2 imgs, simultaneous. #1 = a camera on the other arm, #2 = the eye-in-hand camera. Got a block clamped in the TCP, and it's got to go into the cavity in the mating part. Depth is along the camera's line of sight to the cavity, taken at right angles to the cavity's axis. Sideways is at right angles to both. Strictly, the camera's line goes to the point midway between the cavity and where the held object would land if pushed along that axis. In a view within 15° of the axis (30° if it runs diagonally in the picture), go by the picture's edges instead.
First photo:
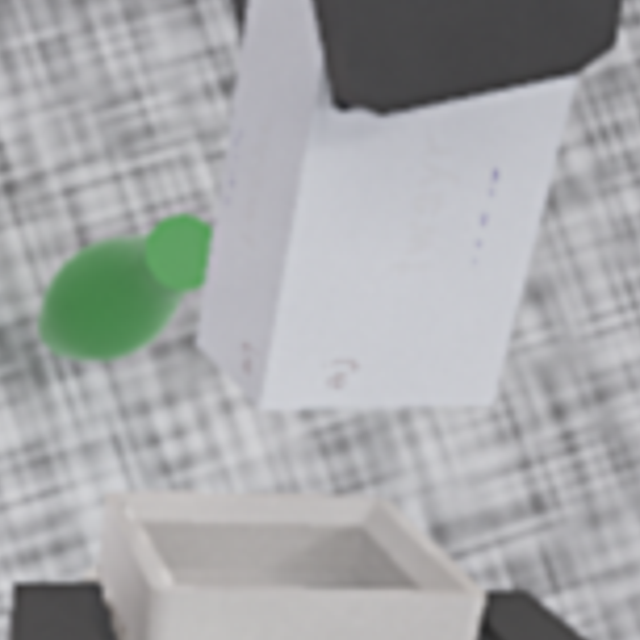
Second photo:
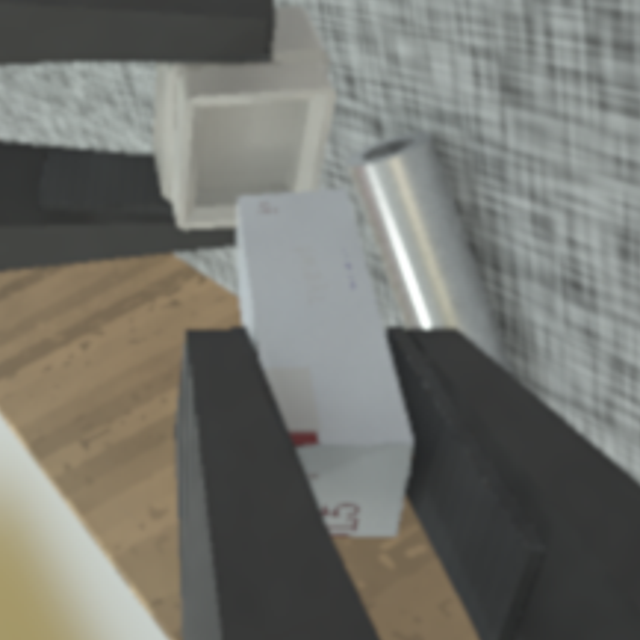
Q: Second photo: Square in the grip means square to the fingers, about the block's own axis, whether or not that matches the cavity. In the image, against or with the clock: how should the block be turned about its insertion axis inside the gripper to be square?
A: with the clock

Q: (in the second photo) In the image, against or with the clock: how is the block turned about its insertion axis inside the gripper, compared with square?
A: against the clock

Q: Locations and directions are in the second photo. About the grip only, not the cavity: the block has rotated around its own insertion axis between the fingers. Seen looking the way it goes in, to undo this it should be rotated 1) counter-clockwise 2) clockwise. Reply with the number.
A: 2

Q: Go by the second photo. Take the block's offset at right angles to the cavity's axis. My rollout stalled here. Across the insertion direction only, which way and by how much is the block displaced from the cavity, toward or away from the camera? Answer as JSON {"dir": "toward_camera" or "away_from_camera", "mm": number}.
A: {"dir": "away_from_camera", "mm": 5.2}

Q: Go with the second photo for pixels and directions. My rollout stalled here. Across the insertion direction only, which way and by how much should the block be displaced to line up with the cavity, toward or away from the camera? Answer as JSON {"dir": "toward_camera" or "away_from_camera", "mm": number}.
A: {"dir": "toward_camera", "mm": 5.2}

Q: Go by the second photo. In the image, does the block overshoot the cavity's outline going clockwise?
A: No.

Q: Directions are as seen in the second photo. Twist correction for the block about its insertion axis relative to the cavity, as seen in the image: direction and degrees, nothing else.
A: clockwise 6°

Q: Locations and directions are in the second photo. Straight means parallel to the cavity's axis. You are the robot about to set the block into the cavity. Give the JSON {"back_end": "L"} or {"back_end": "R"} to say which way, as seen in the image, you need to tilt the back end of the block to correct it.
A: {"back_end": "R"}

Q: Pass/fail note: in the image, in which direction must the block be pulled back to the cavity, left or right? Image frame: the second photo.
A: Left

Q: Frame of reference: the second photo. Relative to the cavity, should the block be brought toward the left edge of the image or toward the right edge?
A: It should be brought toward the left edge.

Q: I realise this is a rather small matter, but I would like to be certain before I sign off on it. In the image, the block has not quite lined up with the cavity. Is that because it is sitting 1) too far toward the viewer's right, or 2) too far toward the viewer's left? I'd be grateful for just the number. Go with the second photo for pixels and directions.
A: 1
